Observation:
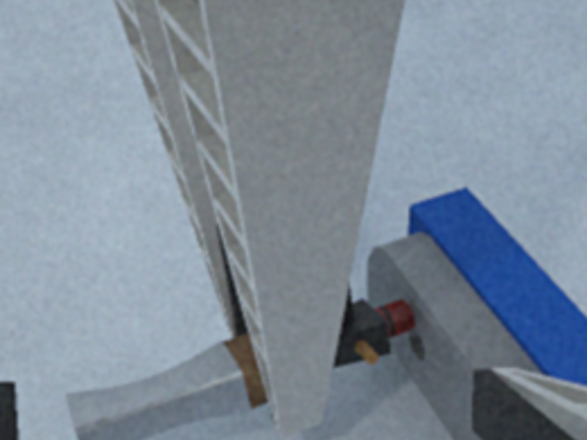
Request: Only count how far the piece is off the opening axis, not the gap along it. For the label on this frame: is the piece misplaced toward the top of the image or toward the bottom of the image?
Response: Top
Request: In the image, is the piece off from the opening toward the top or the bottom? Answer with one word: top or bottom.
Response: top
